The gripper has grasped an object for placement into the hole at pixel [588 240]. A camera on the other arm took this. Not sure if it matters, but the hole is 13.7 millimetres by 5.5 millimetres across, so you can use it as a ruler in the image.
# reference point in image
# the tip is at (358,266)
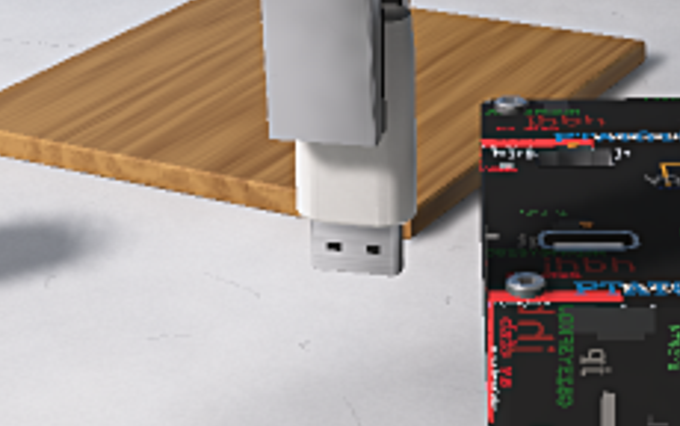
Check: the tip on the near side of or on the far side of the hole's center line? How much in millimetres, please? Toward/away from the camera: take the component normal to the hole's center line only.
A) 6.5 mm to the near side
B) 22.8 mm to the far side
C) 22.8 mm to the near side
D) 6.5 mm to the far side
C

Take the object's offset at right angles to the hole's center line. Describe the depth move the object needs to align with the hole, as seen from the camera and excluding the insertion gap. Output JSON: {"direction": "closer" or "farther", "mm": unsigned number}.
{"direction": "farther", "mm": 22.8}

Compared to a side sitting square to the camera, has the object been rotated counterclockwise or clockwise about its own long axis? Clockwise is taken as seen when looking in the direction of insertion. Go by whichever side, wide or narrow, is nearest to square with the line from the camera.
clockwise

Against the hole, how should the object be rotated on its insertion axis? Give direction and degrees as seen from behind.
Anticlockwise 12°

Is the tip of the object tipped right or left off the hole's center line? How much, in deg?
0°

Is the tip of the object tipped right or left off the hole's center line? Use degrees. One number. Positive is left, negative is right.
0
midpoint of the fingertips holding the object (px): (341,116)
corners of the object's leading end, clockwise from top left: (318,256), (406,264), (398,277), (309,269)
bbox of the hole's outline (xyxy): [542, 233, 635, 247]
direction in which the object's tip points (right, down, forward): [0.03, 0.94, 0.34]
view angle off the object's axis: 66°
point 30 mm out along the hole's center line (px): (592,54)
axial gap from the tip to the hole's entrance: 5.5 mm
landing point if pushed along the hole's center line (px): (358,301)
